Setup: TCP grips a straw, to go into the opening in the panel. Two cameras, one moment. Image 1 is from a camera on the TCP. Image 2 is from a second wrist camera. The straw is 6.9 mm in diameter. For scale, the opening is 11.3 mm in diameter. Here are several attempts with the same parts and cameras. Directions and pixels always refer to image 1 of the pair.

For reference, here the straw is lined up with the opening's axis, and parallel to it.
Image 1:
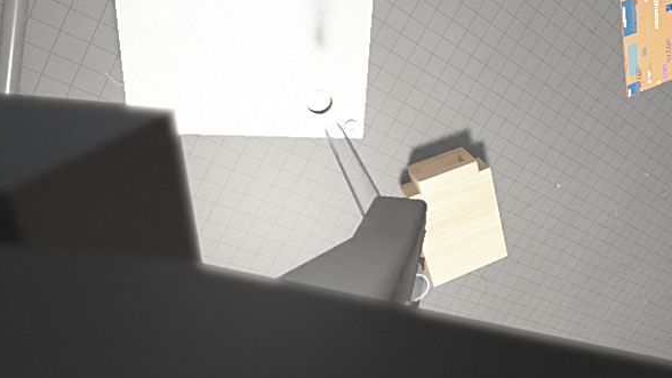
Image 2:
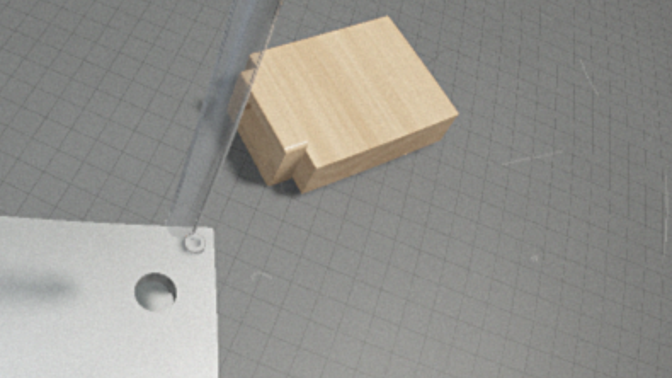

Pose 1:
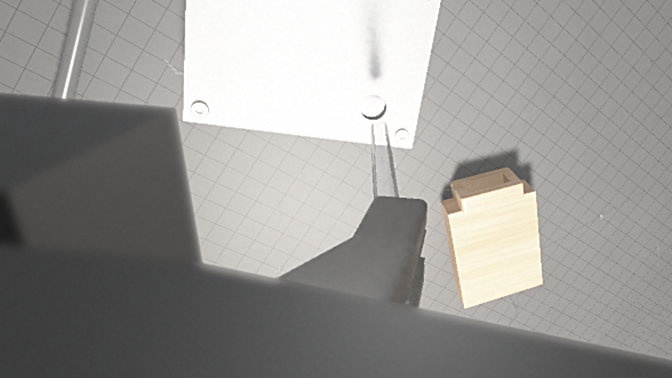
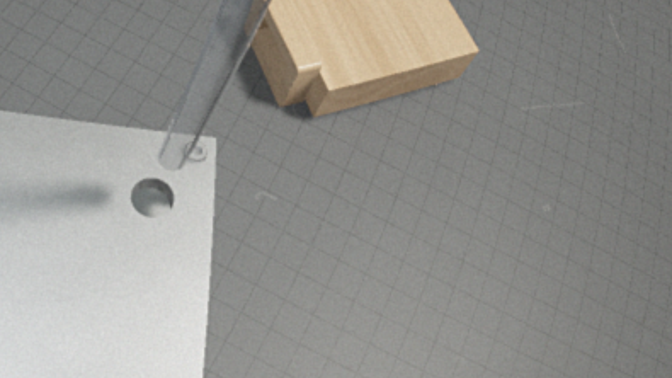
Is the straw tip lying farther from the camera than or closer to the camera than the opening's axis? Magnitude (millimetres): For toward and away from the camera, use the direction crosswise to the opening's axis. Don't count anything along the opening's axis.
1 mm farther
